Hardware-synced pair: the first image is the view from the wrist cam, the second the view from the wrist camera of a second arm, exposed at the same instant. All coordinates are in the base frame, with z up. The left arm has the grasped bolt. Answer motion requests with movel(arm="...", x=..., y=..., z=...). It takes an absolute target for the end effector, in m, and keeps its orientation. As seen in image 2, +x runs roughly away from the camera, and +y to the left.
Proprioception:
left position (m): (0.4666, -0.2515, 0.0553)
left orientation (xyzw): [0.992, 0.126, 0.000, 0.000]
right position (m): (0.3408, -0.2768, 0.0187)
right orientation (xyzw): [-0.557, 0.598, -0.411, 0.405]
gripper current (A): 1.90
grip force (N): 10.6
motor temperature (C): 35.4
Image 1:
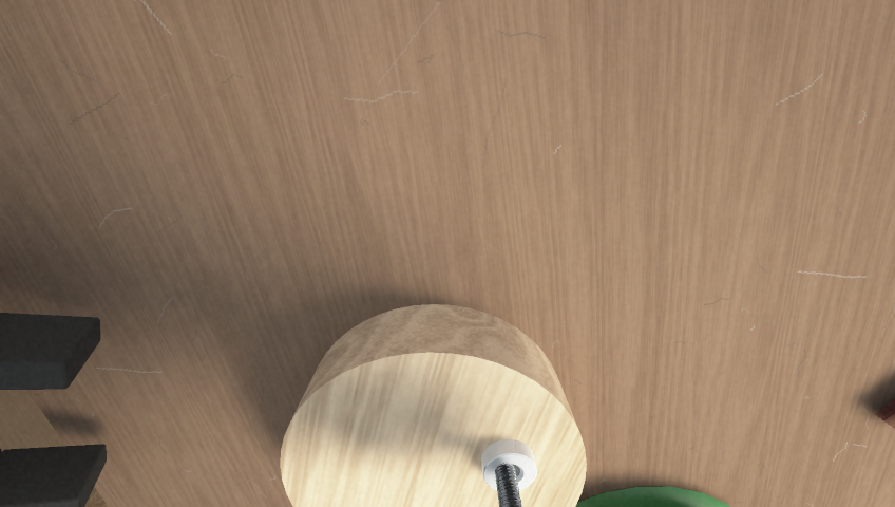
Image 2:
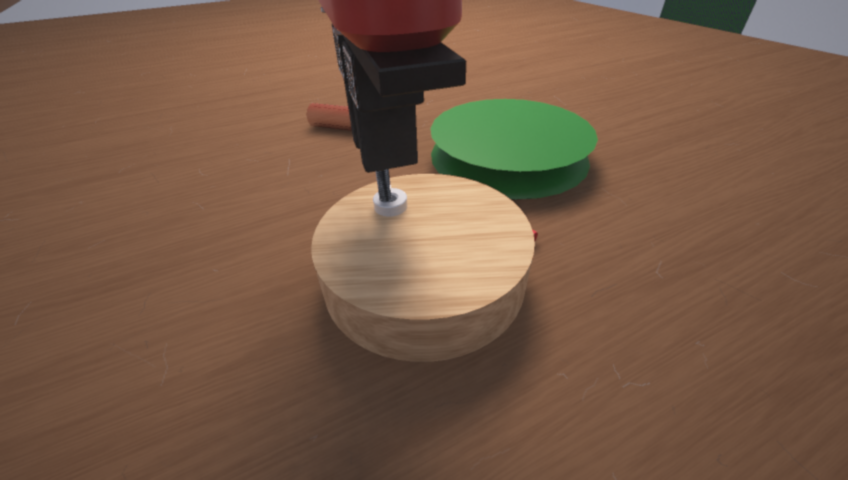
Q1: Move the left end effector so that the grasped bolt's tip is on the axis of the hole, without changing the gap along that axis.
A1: movel(arm="left", x=0.4688, y=-0.2534, z=0.0553)
